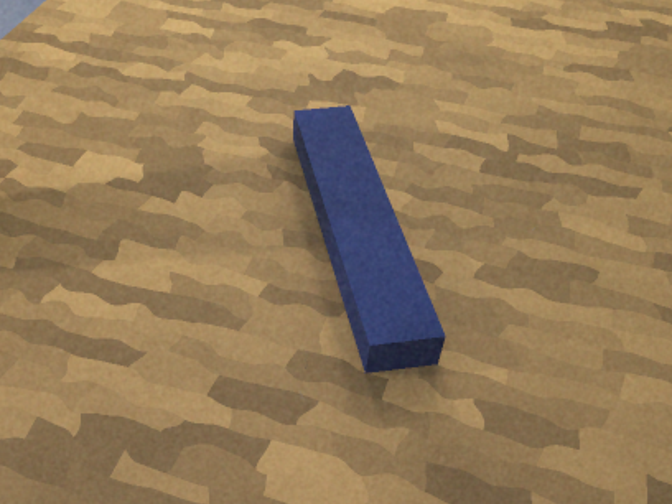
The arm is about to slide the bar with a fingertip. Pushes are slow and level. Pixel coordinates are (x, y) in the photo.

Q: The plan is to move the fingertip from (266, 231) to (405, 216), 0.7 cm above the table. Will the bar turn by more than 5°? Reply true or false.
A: true
